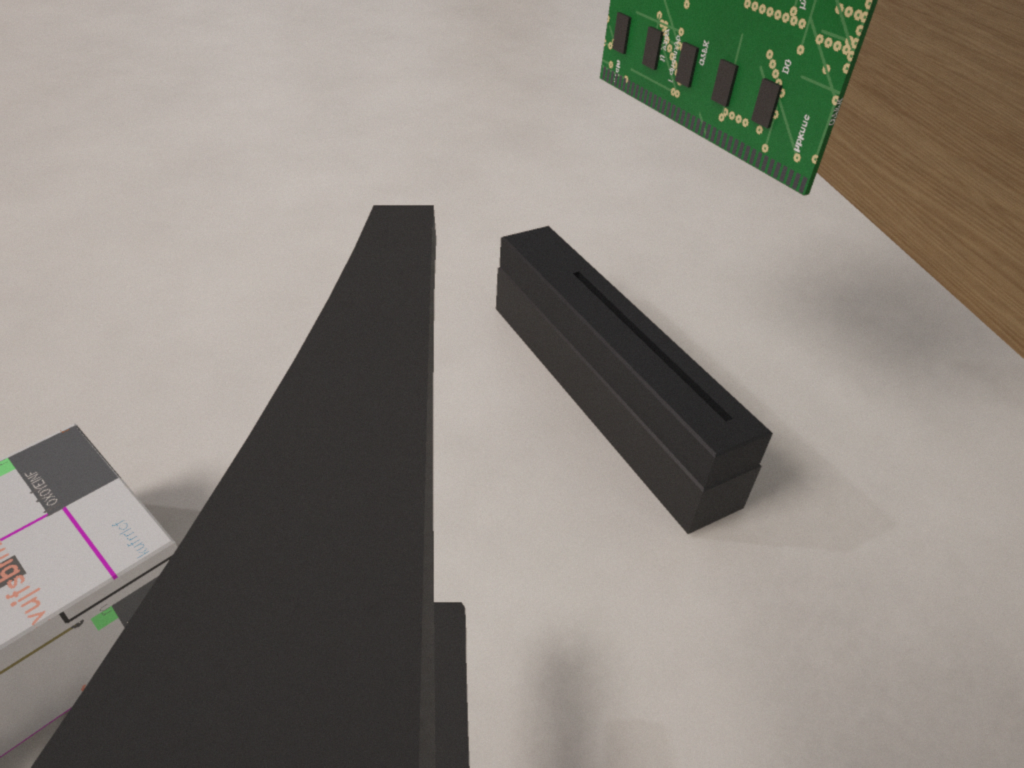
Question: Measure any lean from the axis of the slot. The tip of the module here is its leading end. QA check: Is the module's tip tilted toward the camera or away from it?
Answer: The tip is tilted 2° toward the camera.
